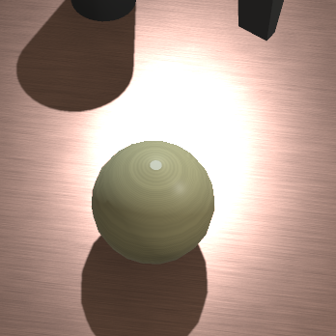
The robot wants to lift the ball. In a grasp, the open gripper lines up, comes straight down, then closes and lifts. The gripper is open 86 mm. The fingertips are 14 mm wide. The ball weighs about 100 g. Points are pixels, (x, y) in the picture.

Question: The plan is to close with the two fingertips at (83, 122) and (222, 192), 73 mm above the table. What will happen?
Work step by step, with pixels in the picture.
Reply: Way in: clear.
Between the pads: nothing. They close 4 mm short of it.
Answer: The fingers miss it, and close on air.
